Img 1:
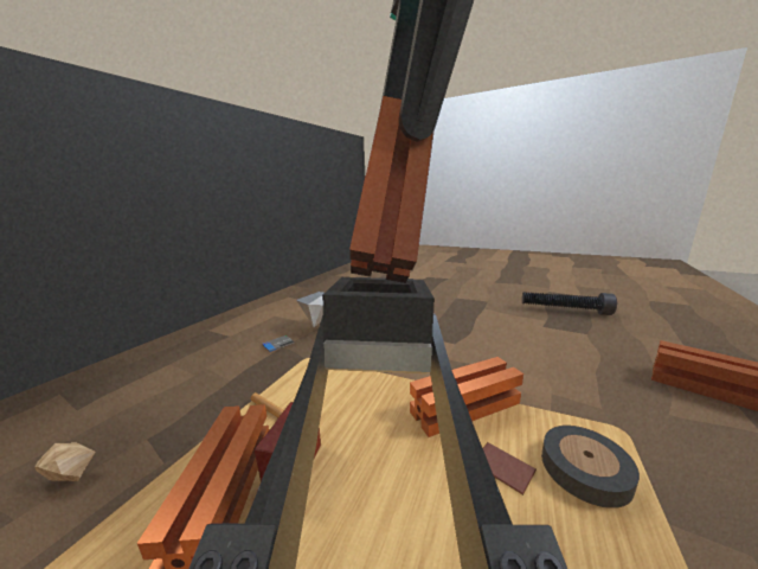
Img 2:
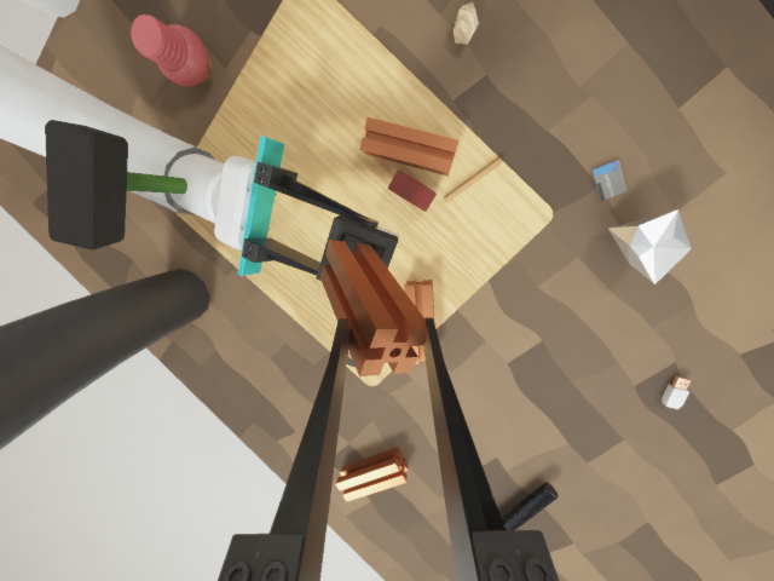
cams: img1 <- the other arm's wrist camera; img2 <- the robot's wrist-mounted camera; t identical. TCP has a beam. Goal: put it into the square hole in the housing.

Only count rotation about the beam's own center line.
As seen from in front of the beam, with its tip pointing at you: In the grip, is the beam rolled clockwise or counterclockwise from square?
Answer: counterclockwise

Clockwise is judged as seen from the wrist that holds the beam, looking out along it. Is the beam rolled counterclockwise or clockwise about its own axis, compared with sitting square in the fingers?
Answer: clockwise

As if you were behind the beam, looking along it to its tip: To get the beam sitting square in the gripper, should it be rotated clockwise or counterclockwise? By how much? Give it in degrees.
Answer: 19° counterclockwise
